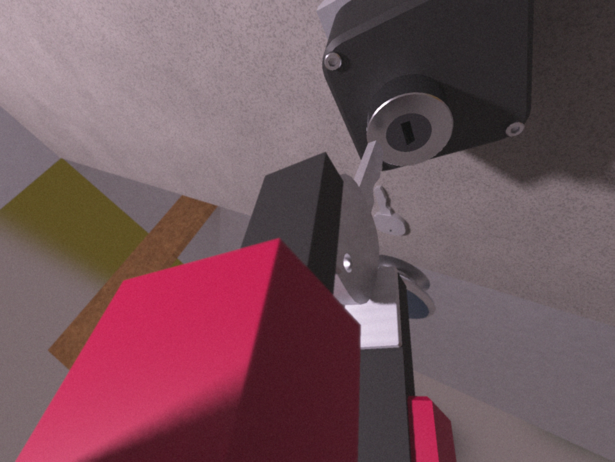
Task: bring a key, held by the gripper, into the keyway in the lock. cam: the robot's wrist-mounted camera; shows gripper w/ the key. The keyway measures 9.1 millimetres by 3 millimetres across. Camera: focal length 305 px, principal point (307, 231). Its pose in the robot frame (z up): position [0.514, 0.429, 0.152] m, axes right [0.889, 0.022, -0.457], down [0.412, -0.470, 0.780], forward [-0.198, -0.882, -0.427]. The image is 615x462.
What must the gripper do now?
Tilt the key's back end 7 degrees right and 10 degrees away from the camera, pivoting on its tip. Turn it 3 degrees clockwise, as seen from its back end. Move the key 10.0 mm right. Then guide it straight in.

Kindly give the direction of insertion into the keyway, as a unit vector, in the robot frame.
[-0.30, -0.19, -0.93]

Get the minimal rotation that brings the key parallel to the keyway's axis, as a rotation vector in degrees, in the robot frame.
[6, 10, -4]

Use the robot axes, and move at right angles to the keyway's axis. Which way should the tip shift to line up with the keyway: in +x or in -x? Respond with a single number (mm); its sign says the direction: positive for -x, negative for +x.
-8.9

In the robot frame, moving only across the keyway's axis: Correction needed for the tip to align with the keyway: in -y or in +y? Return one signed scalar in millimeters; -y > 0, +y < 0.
-3.0

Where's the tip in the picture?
(378, 149)

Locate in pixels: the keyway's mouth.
(408, 133)

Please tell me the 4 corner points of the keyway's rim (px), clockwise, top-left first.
(400, 123), (409, 120), (415, 143), (407, 145)

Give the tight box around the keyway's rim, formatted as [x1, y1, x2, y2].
[400, 120, 415, 145]

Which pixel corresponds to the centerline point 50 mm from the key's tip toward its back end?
(343, 253)

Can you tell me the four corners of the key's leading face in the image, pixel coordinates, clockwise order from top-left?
(372, 147), (380, 144), (383, 151), (375, 154)

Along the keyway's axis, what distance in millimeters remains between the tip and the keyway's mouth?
7.1 mm

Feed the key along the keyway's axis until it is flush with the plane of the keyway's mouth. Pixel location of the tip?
(378, 137)
